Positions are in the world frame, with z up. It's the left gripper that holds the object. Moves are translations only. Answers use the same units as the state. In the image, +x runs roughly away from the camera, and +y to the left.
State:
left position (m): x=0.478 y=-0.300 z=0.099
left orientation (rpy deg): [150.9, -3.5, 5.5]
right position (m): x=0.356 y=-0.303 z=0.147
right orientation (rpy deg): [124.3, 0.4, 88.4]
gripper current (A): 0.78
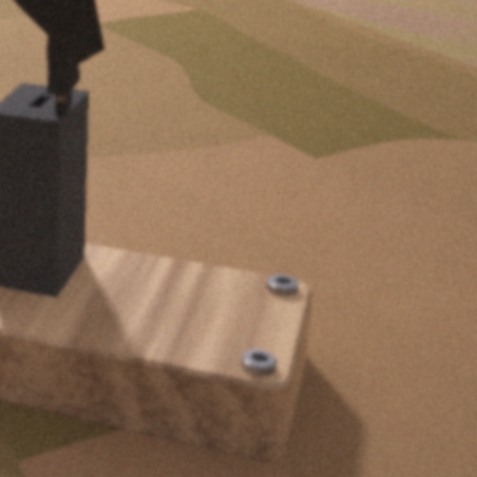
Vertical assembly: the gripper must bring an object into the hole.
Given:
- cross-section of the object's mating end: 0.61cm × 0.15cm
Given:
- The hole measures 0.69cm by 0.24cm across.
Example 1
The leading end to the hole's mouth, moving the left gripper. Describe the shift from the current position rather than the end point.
x=0.007 y=0.004 z=0.000

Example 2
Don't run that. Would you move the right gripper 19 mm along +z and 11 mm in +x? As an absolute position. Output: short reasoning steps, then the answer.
Now at x=0.356 y=-0.303 z=0.147
Move by x=0.011 y=0.000 z=0.019
x: 0.356 + 0.011 = 0.367
y: -0.303 + 0.000 = -0.303
z: 0.147 + 0.019 = 0.166
So: x=0.367 y=-0.303 z=0.166
